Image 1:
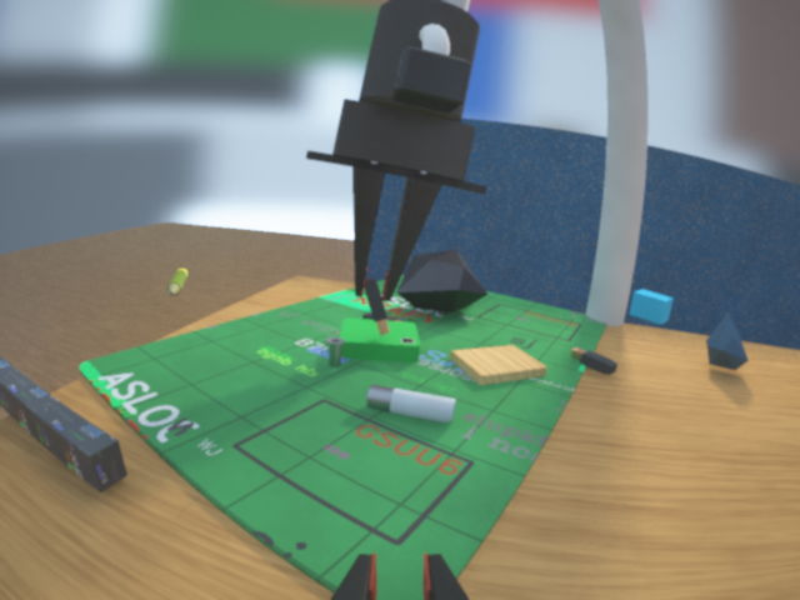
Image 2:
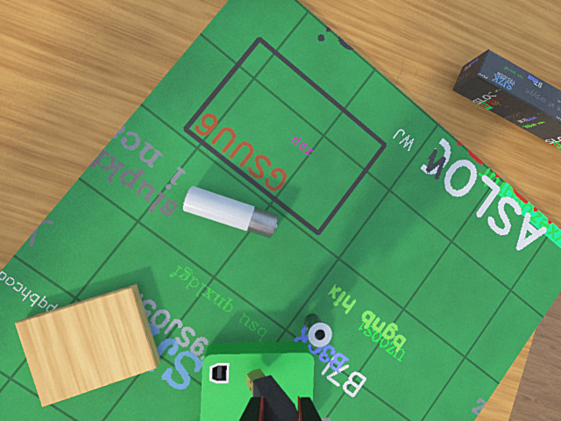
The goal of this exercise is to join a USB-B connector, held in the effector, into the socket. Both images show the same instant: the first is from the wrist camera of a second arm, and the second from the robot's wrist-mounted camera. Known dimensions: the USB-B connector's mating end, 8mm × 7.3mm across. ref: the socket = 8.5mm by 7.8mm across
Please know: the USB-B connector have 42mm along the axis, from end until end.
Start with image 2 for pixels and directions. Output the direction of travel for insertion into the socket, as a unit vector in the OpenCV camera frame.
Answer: [-0.12, 0.00, 0.99]
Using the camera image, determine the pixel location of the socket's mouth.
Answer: x=219, y=373
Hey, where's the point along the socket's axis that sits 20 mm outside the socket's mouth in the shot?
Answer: x=215, y=397
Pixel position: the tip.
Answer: x=253, y=377
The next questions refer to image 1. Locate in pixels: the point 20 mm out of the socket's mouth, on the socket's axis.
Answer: x=410, y=315
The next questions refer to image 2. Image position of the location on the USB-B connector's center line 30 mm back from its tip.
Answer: x=278, y=414
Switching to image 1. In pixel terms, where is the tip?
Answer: x=384, y=332
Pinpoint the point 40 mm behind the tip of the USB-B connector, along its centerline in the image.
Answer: x=369, y=282
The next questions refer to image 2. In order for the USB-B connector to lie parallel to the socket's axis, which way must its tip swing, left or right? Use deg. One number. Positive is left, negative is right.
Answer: -20
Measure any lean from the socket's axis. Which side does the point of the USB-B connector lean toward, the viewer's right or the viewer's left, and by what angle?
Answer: The viewer's left, 20°
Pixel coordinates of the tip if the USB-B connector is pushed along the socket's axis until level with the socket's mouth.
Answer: x=252, y=371
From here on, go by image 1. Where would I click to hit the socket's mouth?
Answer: x=407, y=340
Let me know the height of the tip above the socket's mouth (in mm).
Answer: 5 mm
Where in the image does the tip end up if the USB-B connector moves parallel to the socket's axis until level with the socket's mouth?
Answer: x=384, y=339
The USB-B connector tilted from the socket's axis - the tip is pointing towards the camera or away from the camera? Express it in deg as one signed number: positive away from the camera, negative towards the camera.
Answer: 2
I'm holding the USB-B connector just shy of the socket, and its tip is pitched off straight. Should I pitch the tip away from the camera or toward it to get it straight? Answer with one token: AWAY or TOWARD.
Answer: TOWARD
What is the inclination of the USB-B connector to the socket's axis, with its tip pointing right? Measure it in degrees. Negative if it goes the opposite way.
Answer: 20
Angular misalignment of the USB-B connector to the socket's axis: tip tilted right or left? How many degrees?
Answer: Right, 20 degrees
